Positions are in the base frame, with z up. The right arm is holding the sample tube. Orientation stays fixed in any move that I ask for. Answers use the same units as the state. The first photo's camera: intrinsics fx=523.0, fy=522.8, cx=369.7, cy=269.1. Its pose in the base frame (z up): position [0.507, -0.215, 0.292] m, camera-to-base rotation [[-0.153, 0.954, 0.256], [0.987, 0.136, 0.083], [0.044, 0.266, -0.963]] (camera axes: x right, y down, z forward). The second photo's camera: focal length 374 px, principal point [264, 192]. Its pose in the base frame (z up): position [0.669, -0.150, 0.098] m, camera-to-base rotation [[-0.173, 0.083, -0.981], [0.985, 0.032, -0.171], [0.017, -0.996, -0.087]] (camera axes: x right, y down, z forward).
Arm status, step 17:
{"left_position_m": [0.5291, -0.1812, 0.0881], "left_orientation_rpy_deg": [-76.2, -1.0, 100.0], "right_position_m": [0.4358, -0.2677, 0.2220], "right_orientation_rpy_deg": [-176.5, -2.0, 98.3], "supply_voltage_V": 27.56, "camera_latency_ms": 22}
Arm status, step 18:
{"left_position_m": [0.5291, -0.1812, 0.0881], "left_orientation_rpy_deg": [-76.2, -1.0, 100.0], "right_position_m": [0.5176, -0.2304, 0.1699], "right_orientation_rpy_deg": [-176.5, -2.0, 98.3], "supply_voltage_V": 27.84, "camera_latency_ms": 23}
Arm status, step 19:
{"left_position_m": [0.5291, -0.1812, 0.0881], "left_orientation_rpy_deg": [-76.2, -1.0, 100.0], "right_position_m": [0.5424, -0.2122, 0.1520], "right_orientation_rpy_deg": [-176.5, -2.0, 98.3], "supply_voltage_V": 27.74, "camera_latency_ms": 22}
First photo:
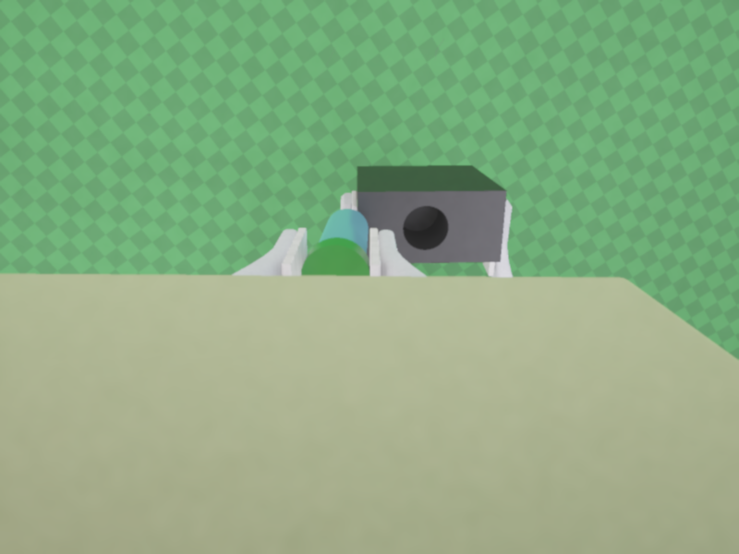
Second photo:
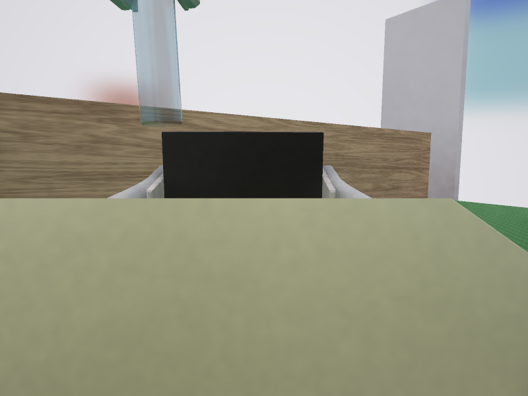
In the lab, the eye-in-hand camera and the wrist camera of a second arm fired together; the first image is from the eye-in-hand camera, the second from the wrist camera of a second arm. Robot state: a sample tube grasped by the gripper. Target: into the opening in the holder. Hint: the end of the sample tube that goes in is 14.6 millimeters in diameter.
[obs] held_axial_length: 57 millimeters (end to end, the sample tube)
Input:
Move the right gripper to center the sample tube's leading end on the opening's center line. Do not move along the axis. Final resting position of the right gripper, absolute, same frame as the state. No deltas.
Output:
[0.5388, -0.1844, 0.1523]

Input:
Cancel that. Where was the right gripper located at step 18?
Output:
[0.5176, -0.2304, 0.1699]

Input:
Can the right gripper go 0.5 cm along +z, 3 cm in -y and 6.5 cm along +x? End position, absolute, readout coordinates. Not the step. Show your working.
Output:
Now at [0.5424, -0.2122, 0.1520]
Move by [0.0650, -0.0300, 0.0050]
x: 0.5424 + 0.0650 = 0.6074
y: -0.2122 - 0.0300 = -0.2422
z: 0.1520 + 0.0050 = 0.1570
Answer: [0.6074, -0.2422, 0.1570]

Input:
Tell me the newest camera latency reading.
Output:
22 ms
